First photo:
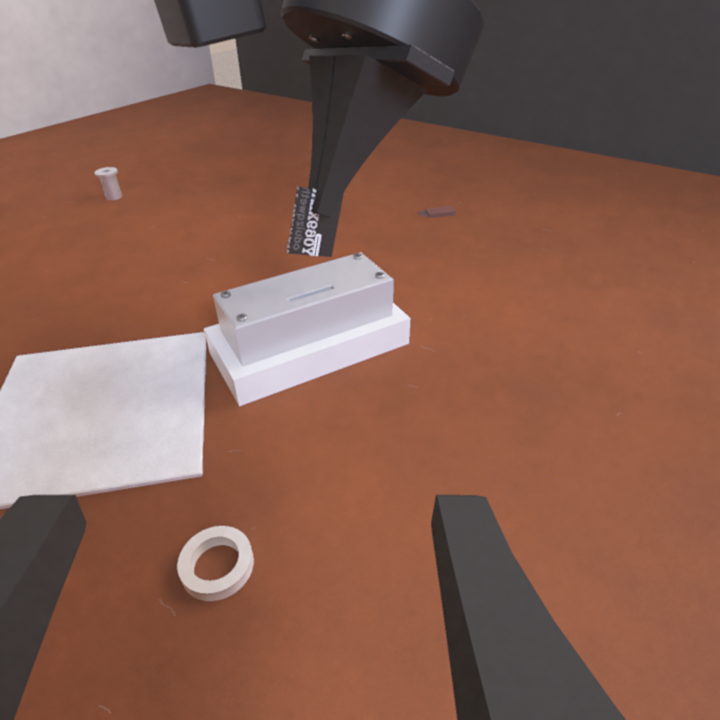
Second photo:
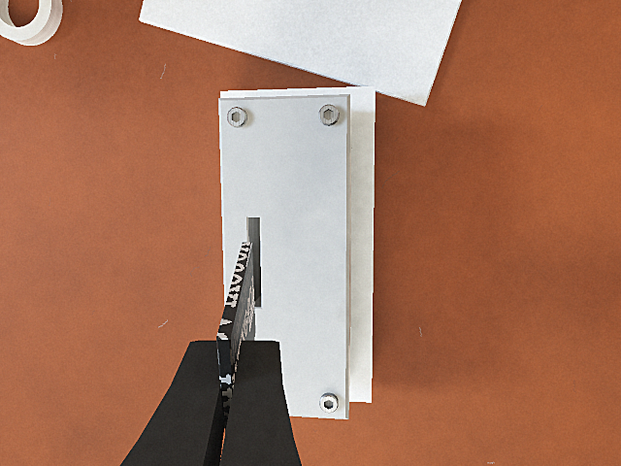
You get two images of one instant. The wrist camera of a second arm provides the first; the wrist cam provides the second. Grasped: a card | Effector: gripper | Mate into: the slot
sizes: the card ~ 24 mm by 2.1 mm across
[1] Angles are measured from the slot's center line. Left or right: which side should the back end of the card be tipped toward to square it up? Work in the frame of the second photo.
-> Left
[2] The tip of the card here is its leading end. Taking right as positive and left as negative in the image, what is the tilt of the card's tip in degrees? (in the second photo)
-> -8°
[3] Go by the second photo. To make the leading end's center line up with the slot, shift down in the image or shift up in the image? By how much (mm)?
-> 2 mm up
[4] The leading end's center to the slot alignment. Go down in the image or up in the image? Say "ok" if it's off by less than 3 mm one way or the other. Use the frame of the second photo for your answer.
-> ok
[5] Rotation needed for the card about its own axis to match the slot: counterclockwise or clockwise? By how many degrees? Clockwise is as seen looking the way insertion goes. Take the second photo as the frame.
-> 2 deg counterclockwise
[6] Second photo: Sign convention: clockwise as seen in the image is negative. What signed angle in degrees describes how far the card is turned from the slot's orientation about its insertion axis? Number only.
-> -2
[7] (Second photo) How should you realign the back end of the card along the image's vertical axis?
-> Tilt it up
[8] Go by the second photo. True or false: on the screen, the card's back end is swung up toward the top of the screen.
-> False
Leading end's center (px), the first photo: (309, 255)
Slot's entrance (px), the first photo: (311, 293)
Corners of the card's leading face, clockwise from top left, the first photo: (286, 252), (329, 256), (331, 257), (288, 253)
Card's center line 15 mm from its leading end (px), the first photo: (314, 225)
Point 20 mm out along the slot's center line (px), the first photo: (308, 258)
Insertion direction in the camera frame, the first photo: [0.02, 0.78, 0.63]
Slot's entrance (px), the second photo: (254, 263)
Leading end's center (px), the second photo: (249, 289)
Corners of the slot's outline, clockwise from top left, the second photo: (247, 217), (259, 217), (261, 307), (249, 307)
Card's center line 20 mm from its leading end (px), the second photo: (238, 348)
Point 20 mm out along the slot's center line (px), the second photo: (233, 278)
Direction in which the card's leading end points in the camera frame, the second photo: [-0.03, -0.42, 0.91]
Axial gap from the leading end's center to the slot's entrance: 20 mm
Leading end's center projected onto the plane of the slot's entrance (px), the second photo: (268, 271)
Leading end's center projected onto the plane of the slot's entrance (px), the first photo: (312, 288)
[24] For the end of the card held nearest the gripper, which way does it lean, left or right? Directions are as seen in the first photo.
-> right
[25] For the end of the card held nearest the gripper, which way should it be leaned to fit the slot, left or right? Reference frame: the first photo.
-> left
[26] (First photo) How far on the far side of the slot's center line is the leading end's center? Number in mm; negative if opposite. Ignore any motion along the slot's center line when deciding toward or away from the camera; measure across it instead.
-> 4
